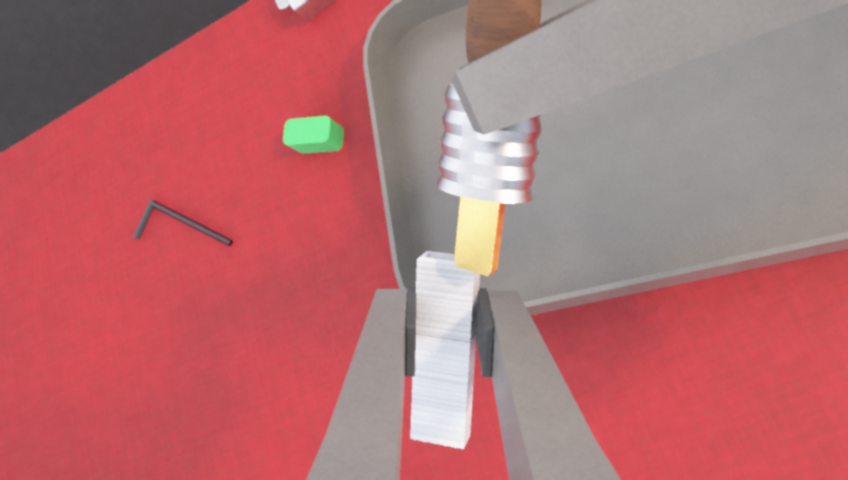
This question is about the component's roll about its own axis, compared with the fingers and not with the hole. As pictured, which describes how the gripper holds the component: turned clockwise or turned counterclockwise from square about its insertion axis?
It's held turned clockwise from square.
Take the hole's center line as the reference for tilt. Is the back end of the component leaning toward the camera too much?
Yes
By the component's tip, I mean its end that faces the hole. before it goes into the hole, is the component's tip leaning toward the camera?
no
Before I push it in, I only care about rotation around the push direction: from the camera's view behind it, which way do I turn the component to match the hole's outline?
Counterclockwise
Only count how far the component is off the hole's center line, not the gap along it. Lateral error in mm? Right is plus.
5 mm
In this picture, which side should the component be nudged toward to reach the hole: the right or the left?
It should be nudged toward the left.
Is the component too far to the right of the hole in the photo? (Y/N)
Y
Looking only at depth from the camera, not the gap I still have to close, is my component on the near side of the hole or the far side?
It's on the near side.
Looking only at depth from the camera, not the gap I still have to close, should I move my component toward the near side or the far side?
Toward the far side.
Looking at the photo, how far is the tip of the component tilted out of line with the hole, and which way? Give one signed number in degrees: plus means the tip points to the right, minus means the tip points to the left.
-3°
